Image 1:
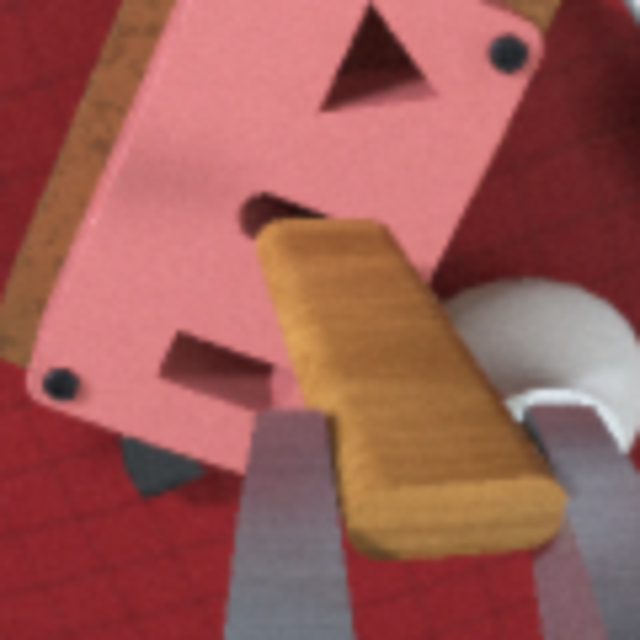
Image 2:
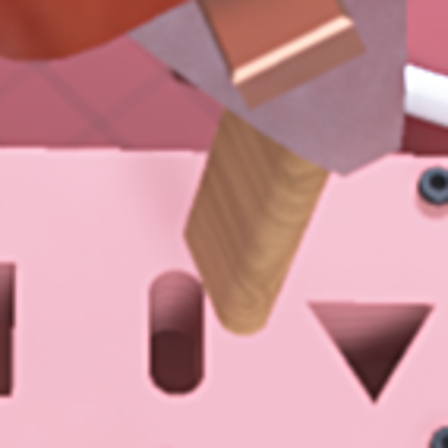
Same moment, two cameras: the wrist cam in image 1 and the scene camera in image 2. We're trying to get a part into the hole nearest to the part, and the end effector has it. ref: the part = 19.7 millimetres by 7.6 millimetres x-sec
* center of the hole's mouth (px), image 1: [299, 231]
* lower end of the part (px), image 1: [325, 245]
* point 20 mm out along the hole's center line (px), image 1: [311, 286]
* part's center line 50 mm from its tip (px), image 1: [403, 404]
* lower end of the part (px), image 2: [226, 273]
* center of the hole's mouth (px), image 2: [176, 332]
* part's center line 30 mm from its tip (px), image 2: [265, 167]
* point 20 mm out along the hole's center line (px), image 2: [185, 266]
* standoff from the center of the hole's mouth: 18 mm
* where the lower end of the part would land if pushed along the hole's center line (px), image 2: [216, 331]
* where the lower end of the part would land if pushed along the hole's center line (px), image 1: [313, 198]
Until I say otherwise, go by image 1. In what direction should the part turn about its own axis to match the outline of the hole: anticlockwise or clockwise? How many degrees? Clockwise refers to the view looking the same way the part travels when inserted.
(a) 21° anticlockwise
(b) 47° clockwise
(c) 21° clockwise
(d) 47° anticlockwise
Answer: c
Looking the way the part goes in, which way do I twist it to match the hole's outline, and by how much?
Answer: Clockwise, 21°
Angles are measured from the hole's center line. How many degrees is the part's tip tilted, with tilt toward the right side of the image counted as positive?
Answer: -4°
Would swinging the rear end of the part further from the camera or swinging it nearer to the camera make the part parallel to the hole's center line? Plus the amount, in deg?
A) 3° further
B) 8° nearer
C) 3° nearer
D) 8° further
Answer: A
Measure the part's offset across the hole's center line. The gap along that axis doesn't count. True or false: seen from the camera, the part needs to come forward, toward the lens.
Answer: False
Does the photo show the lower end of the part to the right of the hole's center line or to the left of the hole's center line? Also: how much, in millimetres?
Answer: right, 3 mm
